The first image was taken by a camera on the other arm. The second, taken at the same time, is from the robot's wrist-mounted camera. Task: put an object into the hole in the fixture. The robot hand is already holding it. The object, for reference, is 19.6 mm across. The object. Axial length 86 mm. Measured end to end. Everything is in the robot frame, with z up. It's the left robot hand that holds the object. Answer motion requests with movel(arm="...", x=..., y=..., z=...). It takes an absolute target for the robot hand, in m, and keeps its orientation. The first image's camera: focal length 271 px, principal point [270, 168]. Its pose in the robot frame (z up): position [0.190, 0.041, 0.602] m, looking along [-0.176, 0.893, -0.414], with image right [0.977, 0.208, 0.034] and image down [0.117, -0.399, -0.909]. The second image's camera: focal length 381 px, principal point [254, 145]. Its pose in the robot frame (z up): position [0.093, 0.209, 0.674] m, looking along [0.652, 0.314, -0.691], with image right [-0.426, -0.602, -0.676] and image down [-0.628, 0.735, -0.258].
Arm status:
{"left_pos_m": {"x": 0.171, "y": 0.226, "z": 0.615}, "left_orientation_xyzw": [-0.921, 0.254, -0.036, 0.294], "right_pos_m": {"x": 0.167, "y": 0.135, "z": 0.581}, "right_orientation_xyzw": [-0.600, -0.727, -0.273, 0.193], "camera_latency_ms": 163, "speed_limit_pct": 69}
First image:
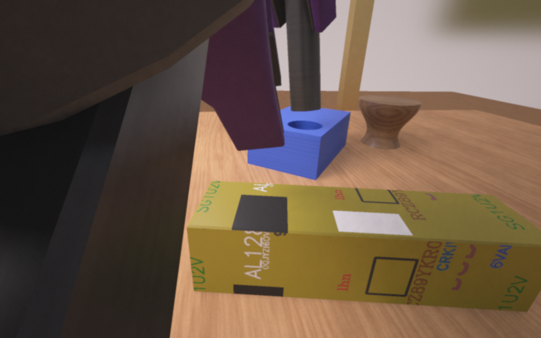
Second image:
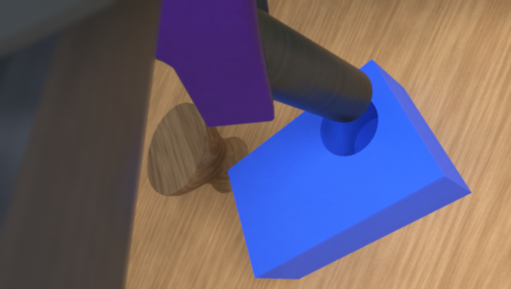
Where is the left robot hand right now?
{"x": 0.171, "y": 0.226, "z": 0.615}
